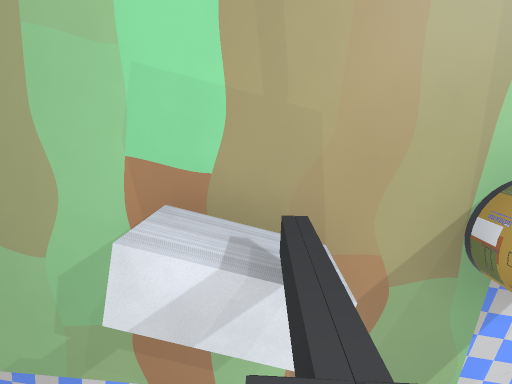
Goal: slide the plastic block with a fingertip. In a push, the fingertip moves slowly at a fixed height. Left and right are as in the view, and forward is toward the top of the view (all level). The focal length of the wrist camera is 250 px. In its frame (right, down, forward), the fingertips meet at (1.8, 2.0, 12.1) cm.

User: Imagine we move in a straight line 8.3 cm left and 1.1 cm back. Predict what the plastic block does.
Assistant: It slides, and turns counterclockwise by about 15° (seen from above).
